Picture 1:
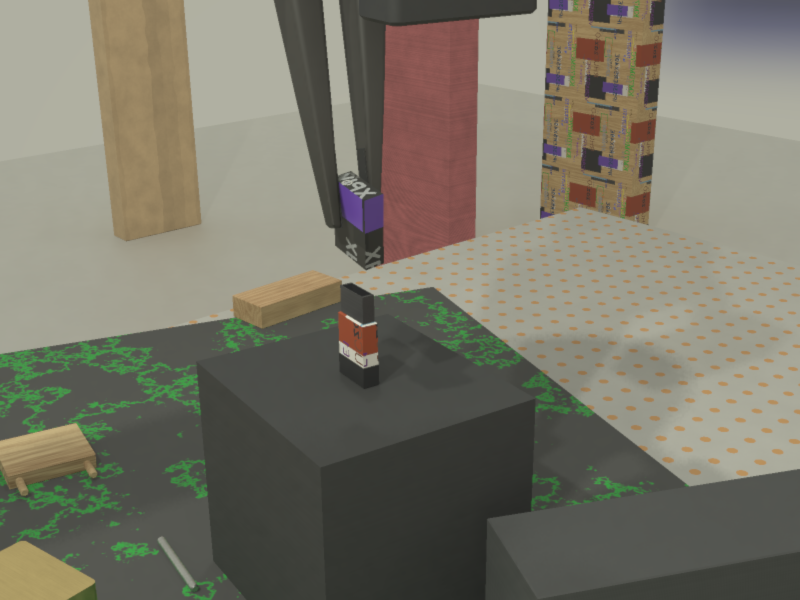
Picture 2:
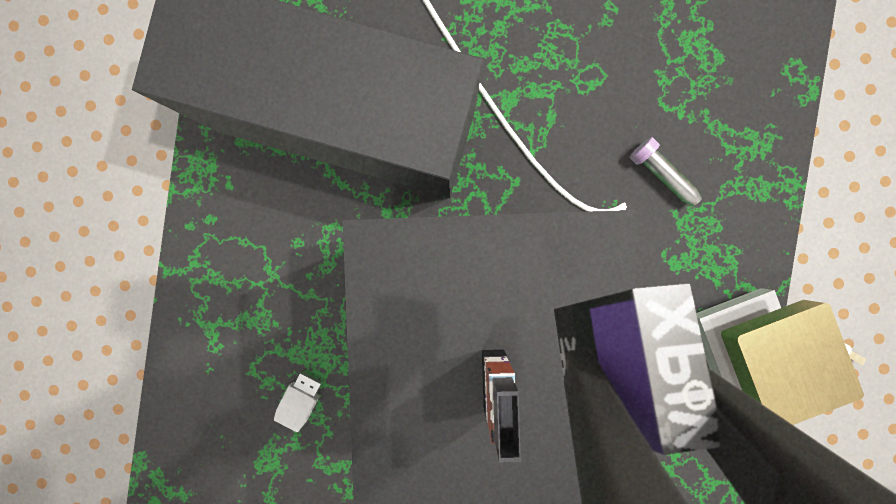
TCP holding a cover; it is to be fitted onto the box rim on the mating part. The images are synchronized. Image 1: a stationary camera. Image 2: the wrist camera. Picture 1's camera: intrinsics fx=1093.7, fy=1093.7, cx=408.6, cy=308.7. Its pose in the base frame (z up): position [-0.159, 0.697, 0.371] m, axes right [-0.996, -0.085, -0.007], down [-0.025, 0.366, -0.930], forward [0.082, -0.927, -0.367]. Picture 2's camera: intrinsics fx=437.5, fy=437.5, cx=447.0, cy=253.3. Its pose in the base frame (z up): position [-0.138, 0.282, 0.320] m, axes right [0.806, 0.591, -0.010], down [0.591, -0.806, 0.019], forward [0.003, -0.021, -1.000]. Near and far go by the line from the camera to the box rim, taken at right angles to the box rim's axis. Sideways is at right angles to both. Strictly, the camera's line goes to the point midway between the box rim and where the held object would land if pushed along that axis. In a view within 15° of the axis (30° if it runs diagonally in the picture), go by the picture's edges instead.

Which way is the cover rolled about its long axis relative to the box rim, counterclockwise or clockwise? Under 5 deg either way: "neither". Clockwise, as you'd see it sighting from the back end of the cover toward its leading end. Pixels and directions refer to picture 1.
neither

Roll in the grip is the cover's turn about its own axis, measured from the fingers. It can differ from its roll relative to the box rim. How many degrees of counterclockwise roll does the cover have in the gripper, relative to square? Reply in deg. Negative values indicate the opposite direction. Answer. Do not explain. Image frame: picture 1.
8

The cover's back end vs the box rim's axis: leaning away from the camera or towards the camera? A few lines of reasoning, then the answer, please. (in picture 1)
If it were straight, the cover would be seen about 71° from end-on
It's seen about 56° from end-on
Its back end leans 71 - 56 = 15° towards the camera, so its leading end points away from the camera
Final answer: towards

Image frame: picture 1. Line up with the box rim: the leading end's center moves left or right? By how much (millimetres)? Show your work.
Leading end at (359, 255), box rim at (356, 289)
Gap along the axis ≈ 25.3 mm
Pushed straight on, it lands at (360, 312)
Its miss has a component of 3.3 px right
Scale that way ≈ 2.35 px/mm
Offset = 3.3 / 2.35 = 1.4 mm
Final answer: left, 1.4 mm

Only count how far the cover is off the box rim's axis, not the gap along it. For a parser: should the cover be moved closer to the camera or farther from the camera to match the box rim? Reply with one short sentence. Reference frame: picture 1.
It should be moved farther from the camera.

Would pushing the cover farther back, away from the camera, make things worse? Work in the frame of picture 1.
No
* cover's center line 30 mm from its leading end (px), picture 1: (357, 191)
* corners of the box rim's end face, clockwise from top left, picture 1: (340, 284), (351, 282), (374, 294), (362, 297)
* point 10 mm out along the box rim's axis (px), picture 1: (356, 268)
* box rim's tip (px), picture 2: (508, 426)
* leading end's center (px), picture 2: (581, 359)
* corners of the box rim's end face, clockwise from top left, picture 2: (496, 391), (518, 391), (520, 461), (499, 462)
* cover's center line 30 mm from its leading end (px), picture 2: (666, 364)
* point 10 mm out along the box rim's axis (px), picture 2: (514, 443)
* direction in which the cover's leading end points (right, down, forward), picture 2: [-0.11, 0.21, 0.97]
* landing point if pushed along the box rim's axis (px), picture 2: (553, 335)
